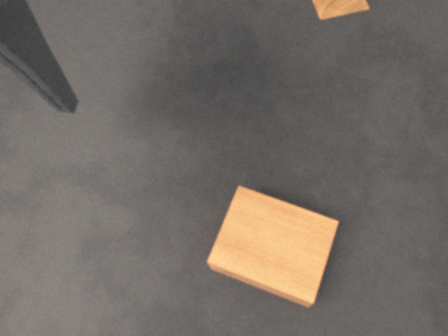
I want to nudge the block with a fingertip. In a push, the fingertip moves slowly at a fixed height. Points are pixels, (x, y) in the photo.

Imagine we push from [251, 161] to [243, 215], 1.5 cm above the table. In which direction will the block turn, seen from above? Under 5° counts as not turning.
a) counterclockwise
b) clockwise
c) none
a
